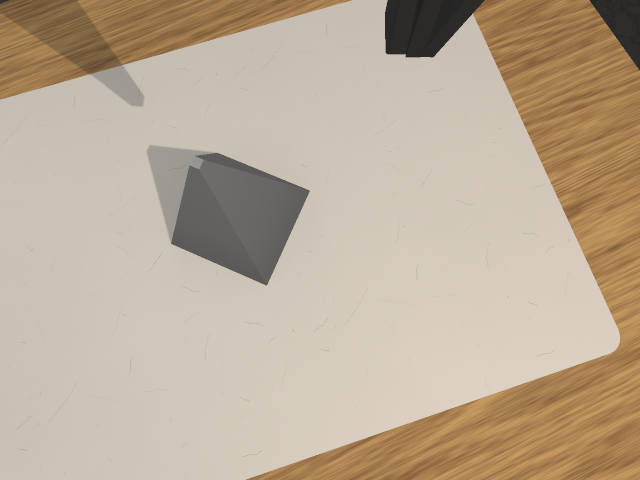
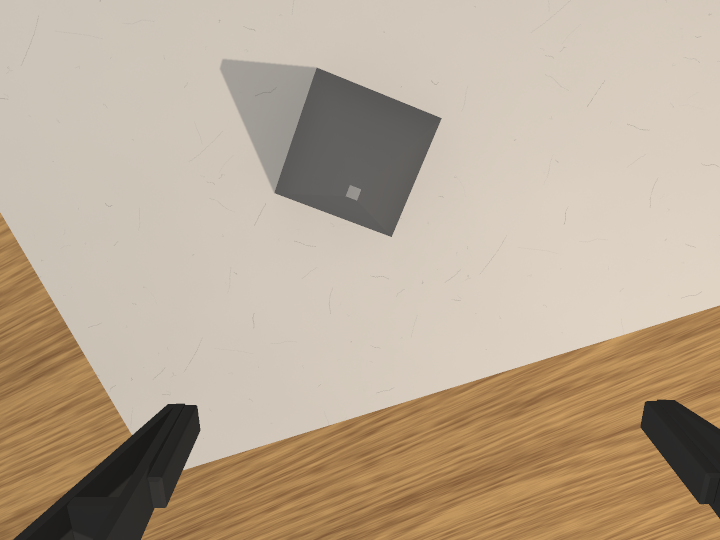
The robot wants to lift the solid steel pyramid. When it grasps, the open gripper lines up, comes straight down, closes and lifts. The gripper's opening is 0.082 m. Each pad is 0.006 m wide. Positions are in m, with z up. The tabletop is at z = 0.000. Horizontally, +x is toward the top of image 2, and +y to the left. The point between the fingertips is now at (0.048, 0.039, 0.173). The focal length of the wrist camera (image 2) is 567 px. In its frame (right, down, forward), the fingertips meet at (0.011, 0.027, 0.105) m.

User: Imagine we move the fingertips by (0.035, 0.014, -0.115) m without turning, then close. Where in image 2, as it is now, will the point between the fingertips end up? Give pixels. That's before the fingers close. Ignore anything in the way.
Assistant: (353, 142)

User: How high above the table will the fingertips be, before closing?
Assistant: 0.058 m

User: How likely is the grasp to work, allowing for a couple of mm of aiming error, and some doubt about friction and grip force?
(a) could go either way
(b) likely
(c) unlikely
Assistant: c

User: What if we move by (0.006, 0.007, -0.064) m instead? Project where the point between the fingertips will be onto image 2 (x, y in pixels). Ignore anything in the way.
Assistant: (376, 267)

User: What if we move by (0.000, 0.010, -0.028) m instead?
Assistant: (366, 345)

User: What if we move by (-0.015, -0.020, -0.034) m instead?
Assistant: (486, 387)
